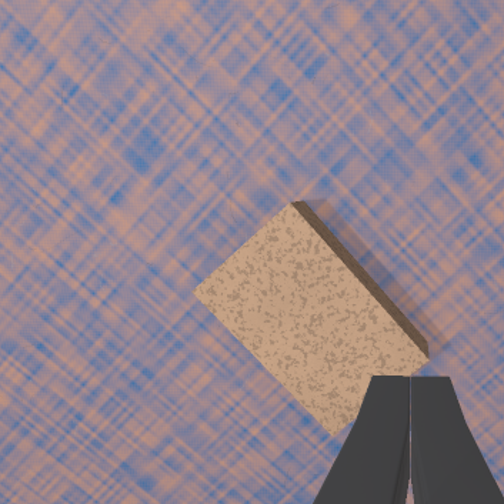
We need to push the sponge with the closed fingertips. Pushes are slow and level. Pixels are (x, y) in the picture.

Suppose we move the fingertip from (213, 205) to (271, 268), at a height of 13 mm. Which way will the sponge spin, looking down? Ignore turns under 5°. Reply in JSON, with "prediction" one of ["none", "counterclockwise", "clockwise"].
{"prediction": "none"}
